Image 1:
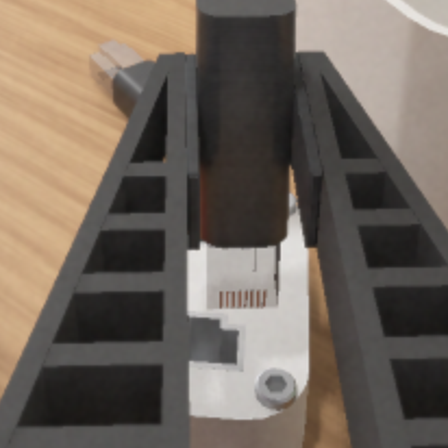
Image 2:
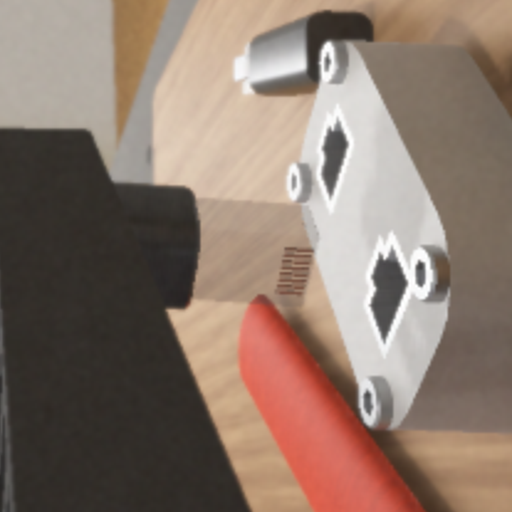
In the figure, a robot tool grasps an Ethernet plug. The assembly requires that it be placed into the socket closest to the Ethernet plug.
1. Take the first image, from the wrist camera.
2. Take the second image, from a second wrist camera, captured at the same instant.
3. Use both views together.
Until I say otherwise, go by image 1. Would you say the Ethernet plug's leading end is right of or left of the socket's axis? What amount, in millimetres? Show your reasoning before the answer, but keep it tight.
Tip at (241, 295), socket at (202, 344)
Gap along the axis ≈ 12.3 mm
Pushed straight in, it lands at (240, 346)
Its miss has a component of 37.7 px right
Scale that way ≈ 5.81 px/mm
Offset = 37.7 / 5.81 = 6.5 mm
Answer: right, 6.5 mm
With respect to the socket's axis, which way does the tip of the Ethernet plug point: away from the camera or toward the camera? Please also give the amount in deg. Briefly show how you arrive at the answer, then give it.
If it were straight, the Ethernet plug would be seen about 43° from end-on
It's seen about 46° from end-on
Its back end leans 46 - 43 = 3° away from the camera, so its tip points toward the camera
Answer: toward, 3°
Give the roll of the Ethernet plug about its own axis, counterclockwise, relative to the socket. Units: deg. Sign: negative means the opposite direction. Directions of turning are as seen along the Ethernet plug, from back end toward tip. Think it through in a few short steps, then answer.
Across its tip, its midline runs from (206, 295) to (276, 294)
Matched to the socket, that would run from (206, 292) to (276, 297)
So it's rolled about 7° counterclockwise
Answer: 7
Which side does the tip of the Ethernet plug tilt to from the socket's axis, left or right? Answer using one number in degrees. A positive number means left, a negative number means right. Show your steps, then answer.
Tip at (241, 295)
50 mm back along its center line: (244, 25)
If it were straight, that would be at (247, 36)
The difference has a component of 1.8 px left
At about 7.09 px/mm, that's 1.8 / 7.09 = 0.3 mm
Its back end leans asin(0.3 / 50) = 0° that way
Answer: 0
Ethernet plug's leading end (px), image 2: (306, 256)
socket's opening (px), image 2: (388, 294)
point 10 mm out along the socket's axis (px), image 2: (313, 292)
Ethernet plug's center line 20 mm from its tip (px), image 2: (152, 245)
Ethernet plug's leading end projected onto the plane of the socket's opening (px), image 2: (401, 259)
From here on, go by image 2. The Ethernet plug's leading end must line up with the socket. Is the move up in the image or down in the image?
down
